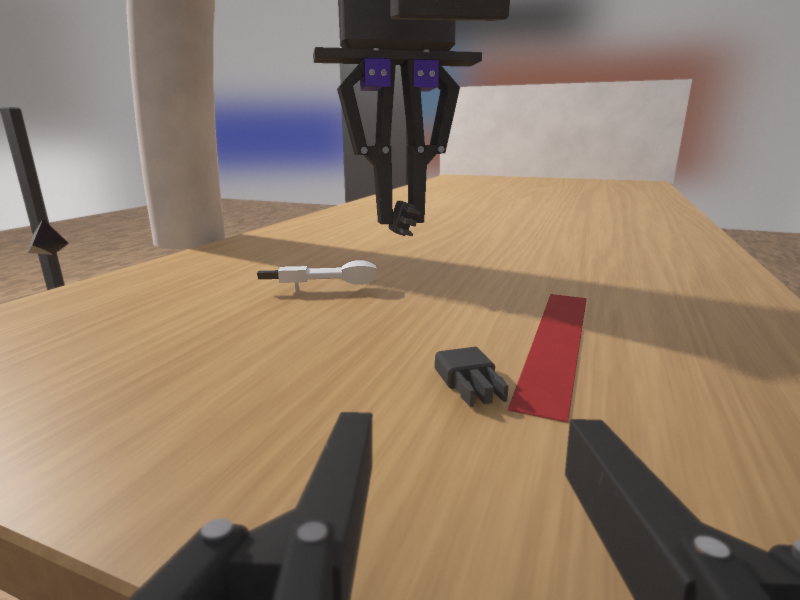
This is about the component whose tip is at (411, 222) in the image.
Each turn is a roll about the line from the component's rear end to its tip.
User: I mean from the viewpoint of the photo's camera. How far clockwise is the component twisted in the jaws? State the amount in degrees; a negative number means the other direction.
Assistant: +20

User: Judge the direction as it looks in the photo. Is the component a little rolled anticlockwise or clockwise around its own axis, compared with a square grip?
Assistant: clockwise

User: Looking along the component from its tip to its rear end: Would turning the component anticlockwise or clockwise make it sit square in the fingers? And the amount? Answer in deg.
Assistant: anticlockwise, 20 degrees
